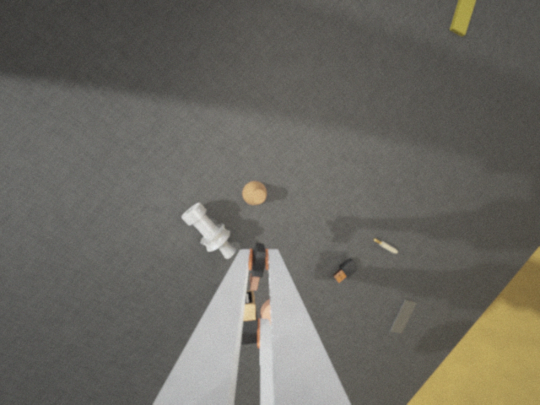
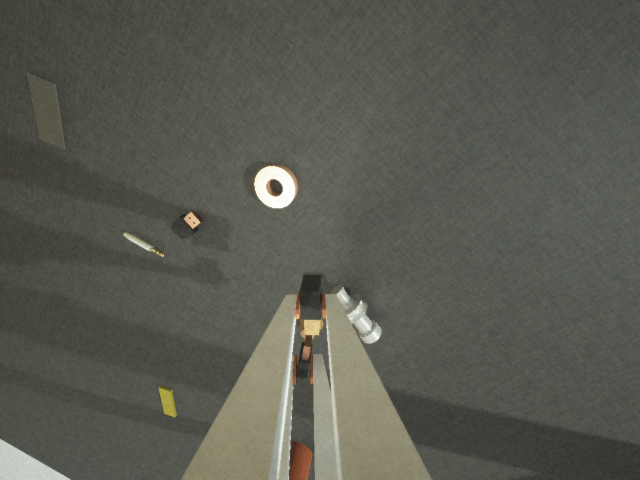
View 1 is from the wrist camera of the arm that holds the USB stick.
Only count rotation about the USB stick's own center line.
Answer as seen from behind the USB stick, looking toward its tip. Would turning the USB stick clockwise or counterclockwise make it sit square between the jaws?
clockwise
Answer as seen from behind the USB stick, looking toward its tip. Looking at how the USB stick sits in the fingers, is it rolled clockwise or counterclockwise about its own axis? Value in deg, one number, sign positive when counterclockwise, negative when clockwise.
7
